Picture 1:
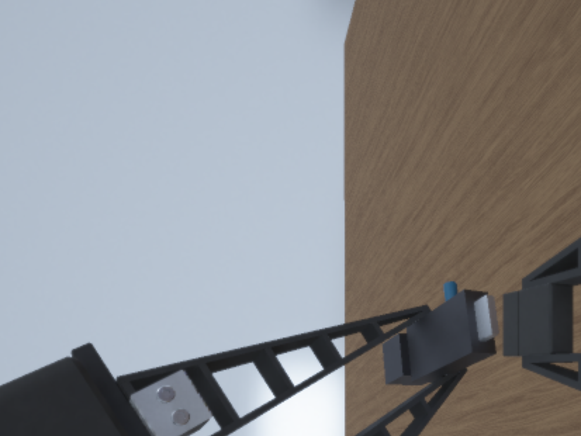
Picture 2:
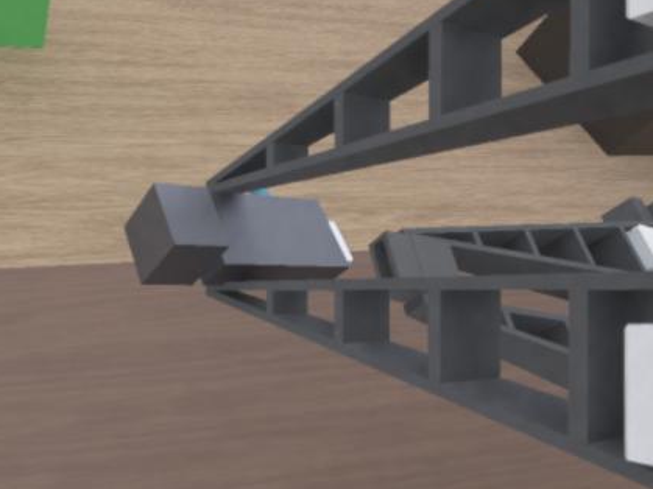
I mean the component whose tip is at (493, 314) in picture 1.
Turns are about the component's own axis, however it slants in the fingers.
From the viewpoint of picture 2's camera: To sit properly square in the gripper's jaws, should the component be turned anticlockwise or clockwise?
clockwise
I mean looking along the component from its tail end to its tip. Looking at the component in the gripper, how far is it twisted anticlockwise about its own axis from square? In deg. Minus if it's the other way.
31
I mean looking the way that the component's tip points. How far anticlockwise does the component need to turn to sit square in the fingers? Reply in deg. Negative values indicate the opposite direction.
-31
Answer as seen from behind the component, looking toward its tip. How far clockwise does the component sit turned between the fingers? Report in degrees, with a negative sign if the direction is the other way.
-31
